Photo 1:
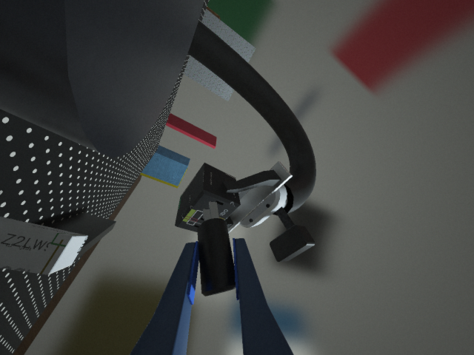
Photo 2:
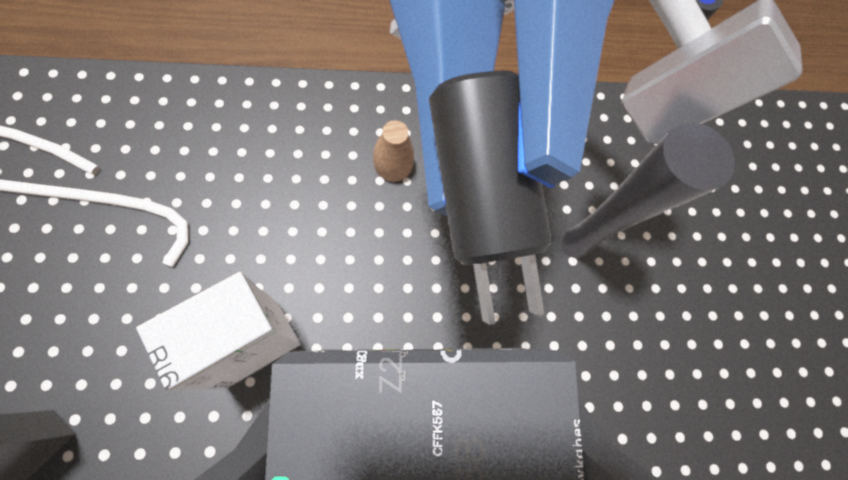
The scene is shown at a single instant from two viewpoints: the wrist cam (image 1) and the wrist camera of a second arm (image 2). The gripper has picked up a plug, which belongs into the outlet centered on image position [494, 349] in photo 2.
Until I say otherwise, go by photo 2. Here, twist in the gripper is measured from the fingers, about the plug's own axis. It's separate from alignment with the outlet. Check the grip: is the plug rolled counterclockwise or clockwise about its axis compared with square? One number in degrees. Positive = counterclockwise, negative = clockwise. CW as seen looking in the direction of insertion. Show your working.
Across its tip, its midline runs from [486, 323] to [539, 313]
Square in the fingers, that would run from [494, 325] to [530, 312]
So it's rolled about 32° clockwise
=> -32

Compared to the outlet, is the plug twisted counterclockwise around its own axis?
yes

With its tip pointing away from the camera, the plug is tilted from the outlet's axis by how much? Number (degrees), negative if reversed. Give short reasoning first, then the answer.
If it were straight, the plug would be seen about 93° from end-on
It's seen about 79° from end-on
Its rear end leans 93 - 79 = 14° towards the camera, so its tip points away from the camera
=> 14

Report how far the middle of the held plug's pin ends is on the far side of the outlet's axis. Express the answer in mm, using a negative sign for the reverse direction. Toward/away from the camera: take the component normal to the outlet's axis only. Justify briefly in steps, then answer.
Photo 2: tip at [513, 318], outlet at [494, 349]
Photo 1: tip at [209, 205], outlet at [215, 207]
Let g be the gap along the axis, d the offset away from photo 2's camera, and s the offset to the right in photo 2
s ≈ 4.7 mm
In photo 2 it looks 7.5 mm out along the axis: 1.0 g + 0.01 d = 7.5
In photo 1 it looks -4.9 mm across the axis (right is positive): -0.74 d + 0.68 s = -4.9
Solving: g = 7.4 mm, d = 10.9 mm
=> 10.9
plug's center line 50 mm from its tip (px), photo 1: [217, 274]
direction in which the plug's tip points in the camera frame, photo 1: [-0.20, -0.80, 0.57]
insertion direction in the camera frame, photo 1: [-0.12, -0.63, 0.76]
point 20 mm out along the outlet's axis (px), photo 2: [491, 262]
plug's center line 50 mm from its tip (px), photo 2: [481, 122]
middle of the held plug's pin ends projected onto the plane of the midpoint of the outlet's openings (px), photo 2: [514, 348]
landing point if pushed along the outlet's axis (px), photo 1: [209, 199]

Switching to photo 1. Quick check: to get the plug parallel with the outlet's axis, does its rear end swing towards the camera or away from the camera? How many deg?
towards, 14 deg

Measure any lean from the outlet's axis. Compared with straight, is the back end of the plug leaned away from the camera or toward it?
Away from the camera
